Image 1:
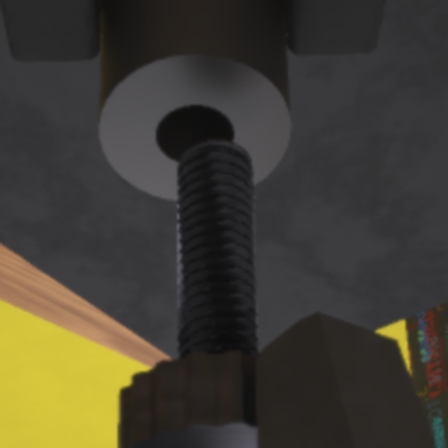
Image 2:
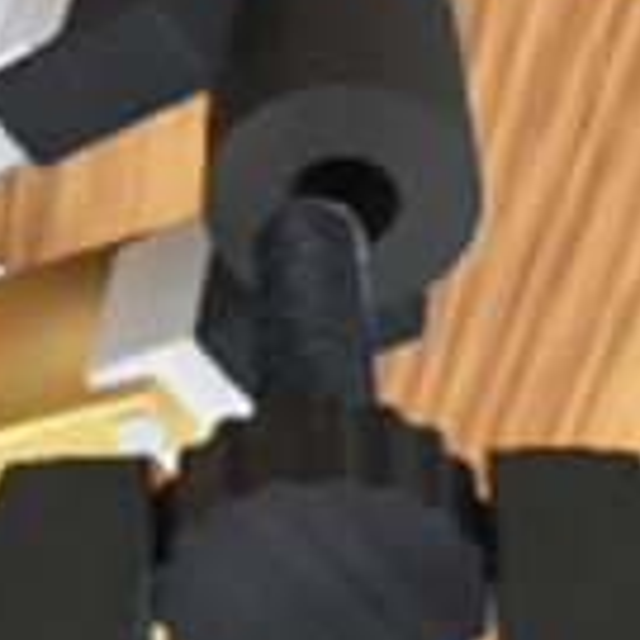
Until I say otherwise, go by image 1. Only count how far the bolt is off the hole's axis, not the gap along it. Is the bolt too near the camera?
Yes
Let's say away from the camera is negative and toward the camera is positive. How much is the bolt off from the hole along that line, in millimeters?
+1.7 mm
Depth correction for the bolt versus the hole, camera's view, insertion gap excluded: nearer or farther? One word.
farther
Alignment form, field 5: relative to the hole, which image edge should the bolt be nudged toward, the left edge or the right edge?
Left edge
